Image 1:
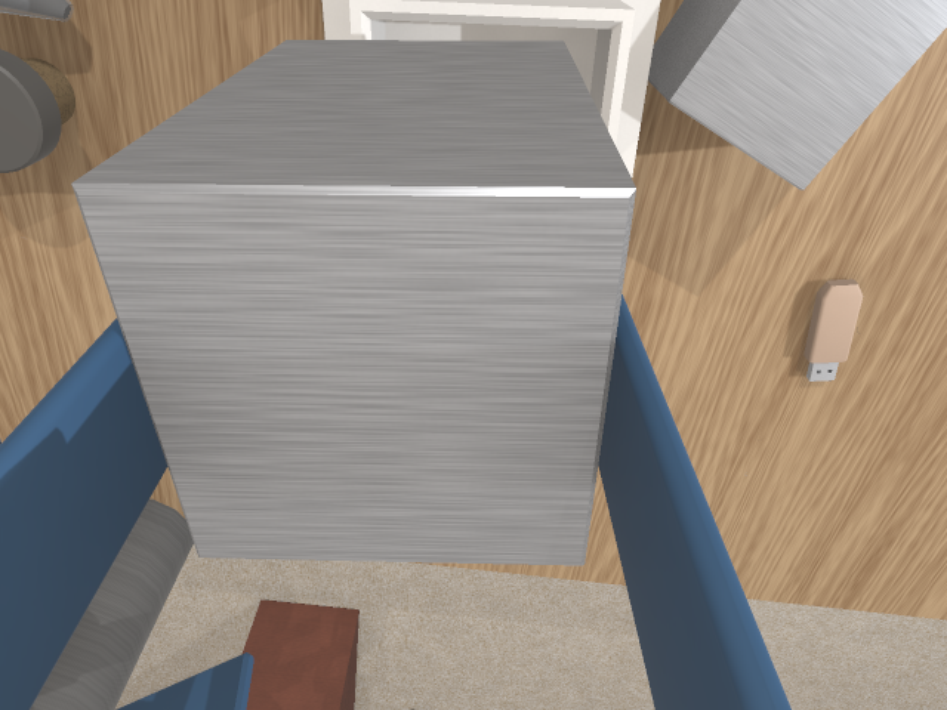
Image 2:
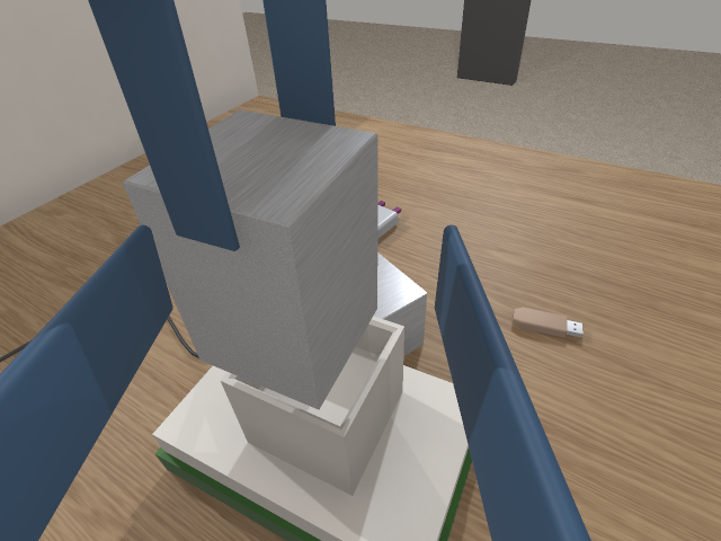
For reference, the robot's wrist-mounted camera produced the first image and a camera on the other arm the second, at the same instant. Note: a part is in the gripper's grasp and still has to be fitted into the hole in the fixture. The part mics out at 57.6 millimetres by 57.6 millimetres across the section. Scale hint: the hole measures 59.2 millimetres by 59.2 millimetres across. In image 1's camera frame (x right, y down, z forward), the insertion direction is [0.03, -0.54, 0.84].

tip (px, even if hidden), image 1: x=429, y=175
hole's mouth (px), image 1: x=485, y=148
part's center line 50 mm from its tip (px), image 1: x=406, y=274
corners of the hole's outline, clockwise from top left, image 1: x=369, y=20, x=613, y=30, x=583, y=255, x=379, y=246
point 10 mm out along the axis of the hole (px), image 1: x=485, y=159
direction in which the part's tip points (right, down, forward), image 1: [0.03, -0.56, 0.83]
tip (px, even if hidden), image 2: x=293, y=334
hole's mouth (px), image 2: x=316, y=352
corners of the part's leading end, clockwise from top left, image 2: x=274, y=278, x=375, y=310, x=318, y=408, x=203, y=360
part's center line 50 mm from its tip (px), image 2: x=276, y=247
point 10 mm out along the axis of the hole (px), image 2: x=314, y=339
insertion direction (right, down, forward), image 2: [0.05, 0.75, 0.66]
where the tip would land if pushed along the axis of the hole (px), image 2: x=301, y=370
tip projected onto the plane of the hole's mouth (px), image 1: x=438, y=143

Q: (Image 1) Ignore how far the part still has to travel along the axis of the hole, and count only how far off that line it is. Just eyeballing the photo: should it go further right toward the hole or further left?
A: It should go further right.

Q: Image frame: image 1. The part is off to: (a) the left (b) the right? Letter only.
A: a

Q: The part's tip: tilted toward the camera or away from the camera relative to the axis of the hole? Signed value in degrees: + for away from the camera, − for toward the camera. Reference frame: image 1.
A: -1

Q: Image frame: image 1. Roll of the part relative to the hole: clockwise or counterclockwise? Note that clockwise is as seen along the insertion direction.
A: counterclockwise

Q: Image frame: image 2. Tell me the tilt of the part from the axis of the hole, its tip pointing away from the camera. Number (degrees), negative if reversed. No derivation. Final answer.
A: 1
